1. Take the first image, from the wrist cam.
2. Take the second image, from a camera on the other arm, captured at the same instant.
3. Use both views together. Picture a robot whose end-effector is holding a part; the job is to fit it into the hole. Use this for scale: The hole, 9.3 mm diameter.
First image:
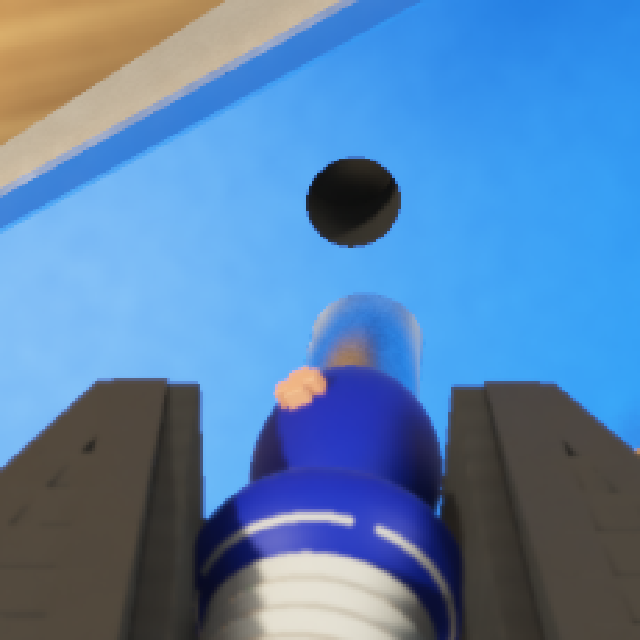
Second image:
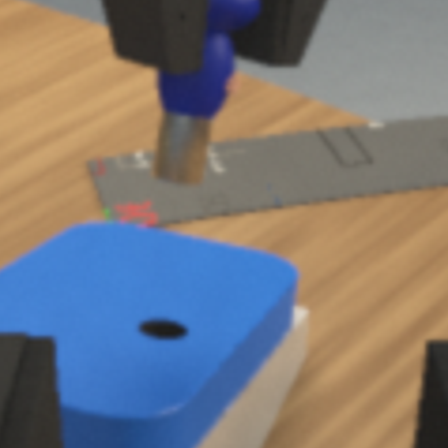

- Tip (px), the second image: (176, 179)
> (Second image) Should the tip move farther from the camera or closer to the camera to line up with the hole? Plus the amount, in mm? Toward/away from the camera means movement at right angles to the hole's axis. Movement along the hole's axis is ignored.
0.0 mm
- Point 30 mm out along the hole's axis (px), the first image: (367, 347)
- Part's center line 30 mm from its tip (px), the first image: (329, 575)
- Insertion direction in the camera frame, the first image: [0.02, -0.56, 0.83]
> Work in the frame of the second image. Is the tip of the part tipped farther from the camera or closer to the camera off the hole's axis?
Closer
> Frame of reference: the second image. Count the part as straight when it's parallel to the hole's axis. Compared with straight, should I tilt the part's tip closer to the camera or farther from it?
Farther from the camera.
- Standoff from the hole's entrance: 28.8 mm
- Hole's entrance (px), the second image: (163, 329)
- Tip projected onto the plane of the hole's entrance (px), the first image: (353, 203)
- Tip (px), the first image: (367, 341)
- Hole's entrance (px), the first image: (353, 203)
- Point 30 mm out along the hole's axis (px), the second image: (177, 172)
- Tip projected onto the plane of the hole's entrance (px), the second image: (162, 329)
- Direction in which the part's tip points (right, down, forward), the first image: [0.14, -0.57, 0.81]
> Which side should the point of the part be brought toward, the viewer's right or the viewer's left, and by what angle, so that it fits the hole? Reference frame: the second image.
The viewer's right, 5°
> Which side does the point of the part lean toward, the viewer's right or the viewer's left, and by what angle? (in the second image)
The viewer's left, 5°
